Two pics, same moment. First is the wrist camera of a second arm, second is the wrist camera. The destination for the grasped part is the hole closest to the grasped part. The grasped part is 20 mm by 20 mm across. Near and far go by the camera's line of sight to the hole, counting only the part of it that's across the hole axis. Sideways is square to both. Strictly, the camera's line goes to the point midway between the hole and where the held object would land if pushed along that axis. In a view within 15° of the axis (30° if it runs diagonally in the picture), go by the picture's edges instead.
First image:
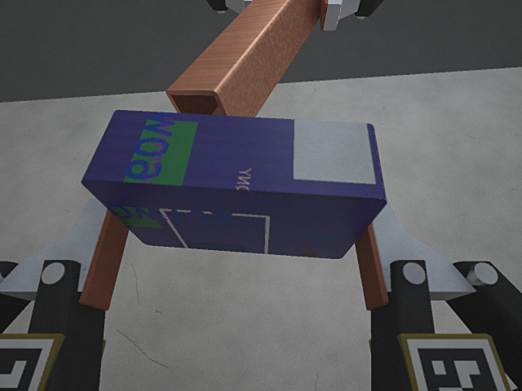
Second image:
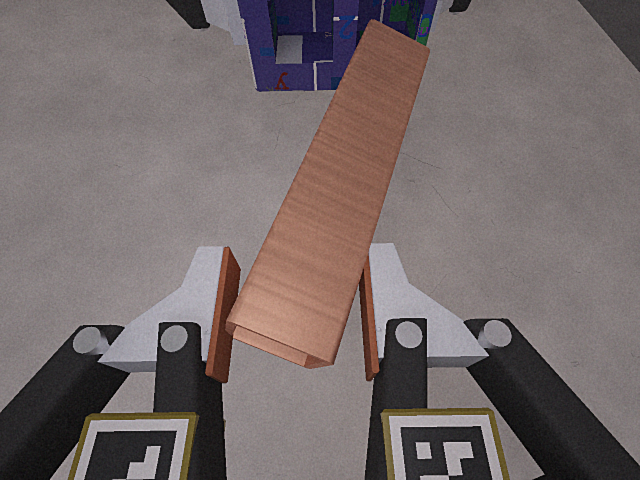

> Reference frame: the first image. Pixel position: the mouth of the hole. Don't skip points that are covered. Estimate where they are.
[187, 151]
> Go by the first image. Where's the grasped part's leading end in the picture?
[203, 118]
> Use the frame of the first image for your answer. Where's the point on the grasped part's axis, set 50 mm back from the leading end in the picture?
[265, 38]
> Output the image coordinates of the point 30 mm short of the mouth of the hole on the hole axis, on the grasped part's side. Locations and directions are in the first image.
[205, 82]
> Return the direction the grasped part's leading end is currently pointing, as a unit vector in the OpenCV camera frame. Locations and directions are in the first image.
[-0.41, 0.78, -0.48]
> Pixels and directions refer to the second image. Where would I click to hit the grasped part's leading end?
[386, 62]
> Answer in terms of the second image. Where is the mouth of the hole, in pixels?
[387, 31]
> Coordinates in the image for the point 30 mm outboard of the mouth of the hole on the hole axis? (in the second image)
[399, 89]
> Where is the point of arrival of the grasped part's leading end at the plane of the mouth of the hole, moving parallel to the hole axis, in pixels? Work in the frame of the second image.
[381, 36]
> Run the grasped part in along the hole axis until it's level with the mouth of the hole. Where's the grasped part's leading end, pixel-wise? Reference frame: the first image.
[194, 154]
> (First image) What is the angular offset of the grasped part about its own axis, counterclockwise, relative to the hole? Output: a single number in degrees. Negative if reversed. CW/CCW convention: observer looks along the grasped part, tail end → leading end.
-17
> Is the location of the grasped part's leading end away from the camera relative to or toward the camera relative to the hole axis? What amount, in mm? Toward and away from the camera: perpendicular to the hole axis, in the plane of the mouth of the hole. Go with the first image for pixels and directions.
Away, 0.7 mm
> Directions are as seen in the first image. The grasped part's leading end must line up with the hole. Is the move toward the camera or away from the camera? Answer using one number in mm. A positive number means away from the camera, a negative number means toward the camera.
-0.7
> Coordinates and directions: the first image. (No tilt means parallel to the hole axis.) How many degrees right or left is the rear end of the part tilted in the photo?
19° right.
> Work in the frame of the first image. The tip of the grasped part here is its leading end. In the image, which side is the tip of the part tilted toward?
Left
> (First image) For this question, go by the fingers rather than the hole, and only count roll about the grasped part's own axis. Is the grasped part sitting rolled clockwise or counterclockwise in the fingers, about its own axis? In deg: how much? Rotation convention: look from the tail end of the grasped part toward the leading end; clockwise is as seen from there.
Clockwise, 17°
